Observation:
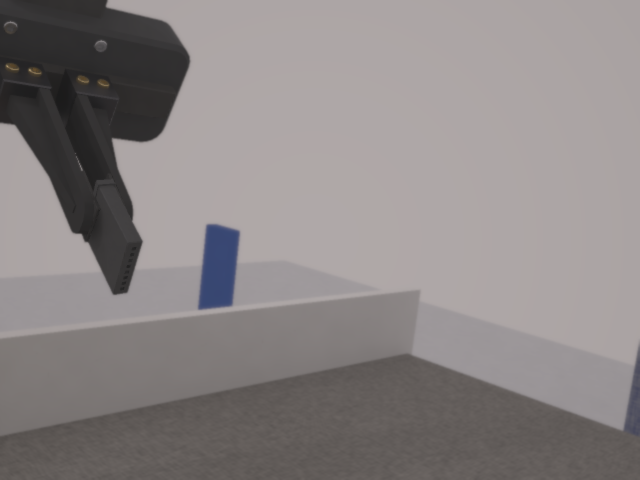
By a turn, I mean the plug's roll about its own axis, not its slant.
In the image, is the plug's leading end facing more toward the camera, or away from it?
Toward
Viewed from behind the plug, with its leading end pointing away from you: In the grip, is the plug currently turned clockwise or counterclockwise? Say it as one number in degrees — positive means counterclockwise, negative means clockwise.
-8
